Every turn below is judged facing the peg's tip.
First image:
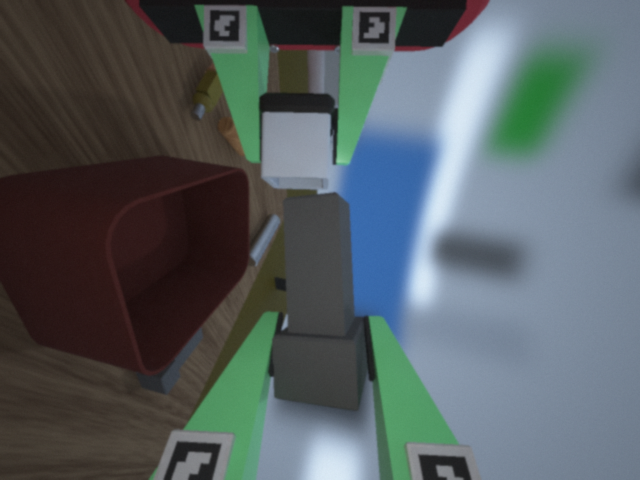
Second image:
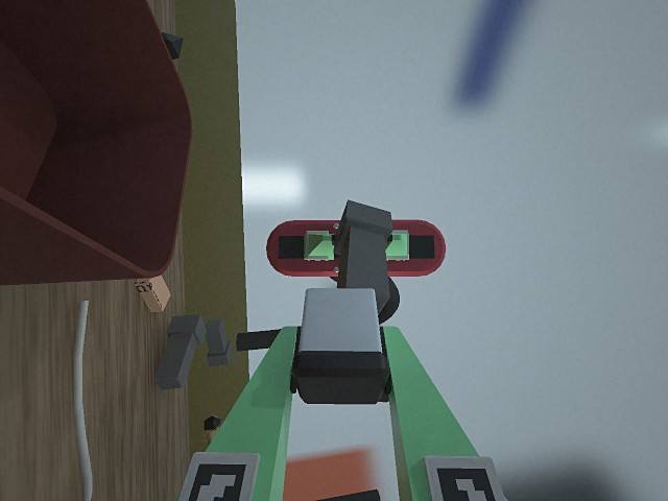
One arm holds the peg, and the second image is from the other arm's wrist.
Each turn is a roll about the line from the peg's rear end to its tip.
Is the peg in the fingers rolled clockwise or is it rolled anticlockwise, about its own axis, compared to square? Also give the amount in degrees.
Clockwise, 16°
